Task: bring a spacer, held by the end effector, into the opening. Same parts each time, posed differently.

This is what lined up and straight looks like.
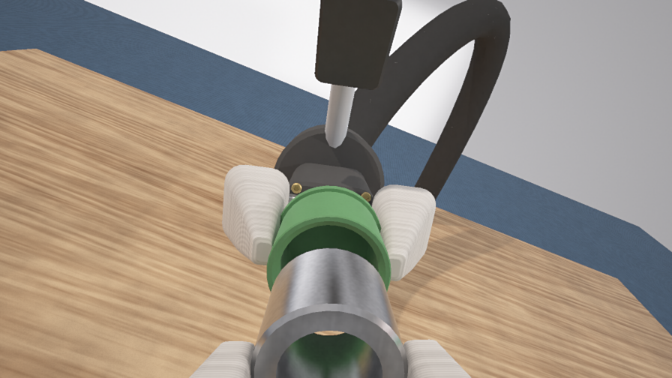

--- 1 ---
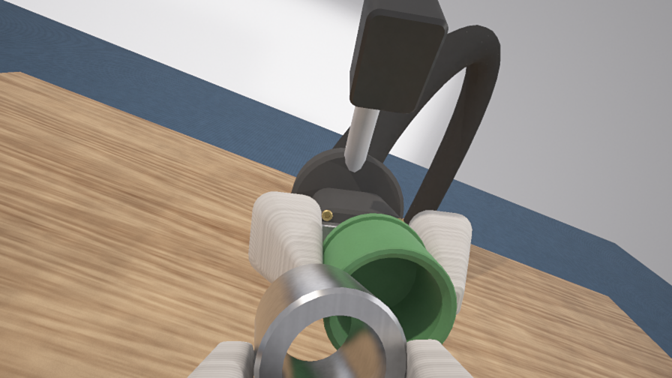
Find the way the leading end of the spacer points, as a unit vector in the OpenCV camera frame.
[-0.22, 0.01, 0.98]

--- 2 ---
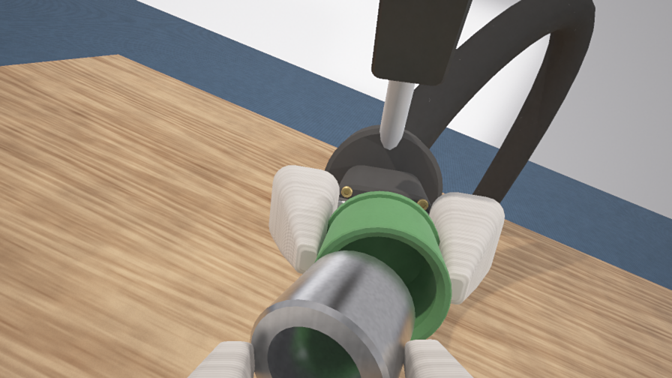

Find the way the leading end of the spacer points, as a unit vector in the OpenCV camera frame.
[0.39, -0.23, 0.89]

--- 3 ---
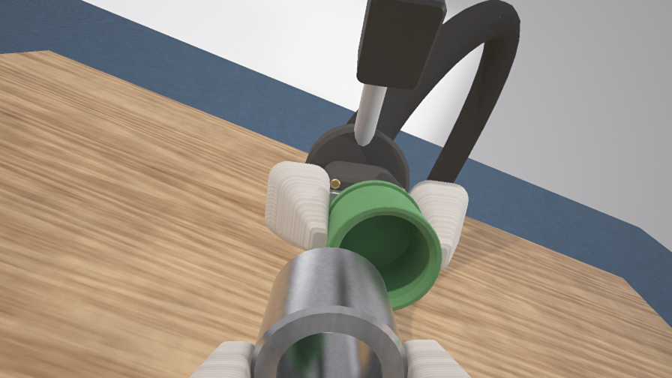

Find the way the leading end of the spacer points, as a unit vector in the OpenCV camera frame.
[-0.01, -0.28, 0.96]
